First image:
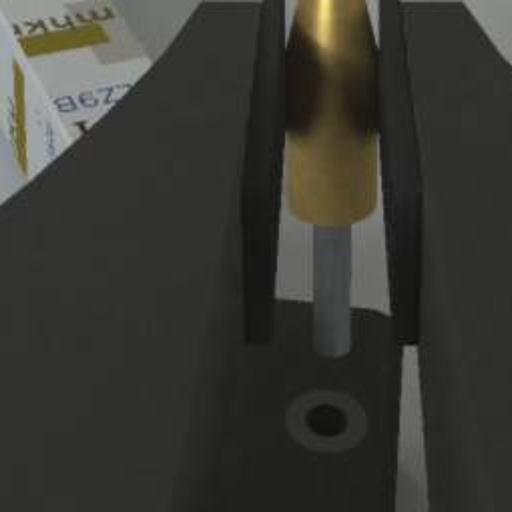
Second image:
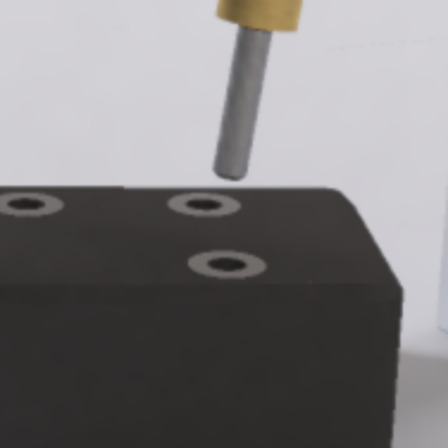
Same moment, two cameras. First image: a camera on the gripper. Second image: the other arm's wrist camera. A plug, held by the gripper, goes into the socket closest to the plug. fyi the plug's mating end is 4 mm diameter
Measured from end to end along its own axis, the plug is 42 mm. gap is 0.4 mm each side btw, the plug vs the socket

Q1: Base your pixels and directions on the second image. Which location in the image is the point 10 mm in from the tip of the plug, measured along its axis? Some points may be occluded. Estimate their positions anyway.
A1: [243, 92]
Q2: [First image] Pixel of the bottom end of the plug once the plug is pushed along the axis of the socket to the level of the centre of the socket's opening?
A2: [325, 422]
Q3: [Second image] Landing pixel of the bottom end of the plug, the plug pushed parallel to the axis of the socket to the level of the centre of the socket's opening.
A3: [224, 264]
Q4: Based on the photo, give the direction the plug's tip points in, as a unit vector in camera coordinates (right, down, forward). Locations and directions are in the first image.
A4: [0.00, 0.95, 0.32]
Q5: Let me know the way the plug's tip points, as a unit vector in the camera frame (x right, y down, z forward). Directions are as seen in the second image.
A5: [-0.18, 0.94, 0.28]
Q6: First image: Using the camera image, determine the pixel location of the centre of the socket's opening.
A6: [326, 420]
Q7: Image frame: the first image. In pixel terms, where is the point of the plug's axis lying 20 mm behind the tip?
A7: [331, 185]
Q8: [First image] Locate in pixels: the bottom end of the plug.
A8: [332, 350]
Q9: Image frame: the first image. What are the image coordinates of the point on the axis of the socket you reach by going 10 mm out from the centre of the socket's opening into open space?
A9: [332, 353]
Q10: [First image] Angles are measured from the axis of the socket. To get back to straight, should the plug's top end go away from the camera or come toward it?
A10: Toward
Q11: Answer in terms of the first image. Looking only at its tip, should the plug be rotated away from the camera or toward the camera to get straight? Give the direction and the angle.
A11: Away from the camera, 8°
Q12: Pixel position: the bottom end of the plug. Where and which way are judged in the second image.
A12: [228, 177]
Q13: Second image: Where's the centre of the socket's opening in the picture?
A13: [226, 264]
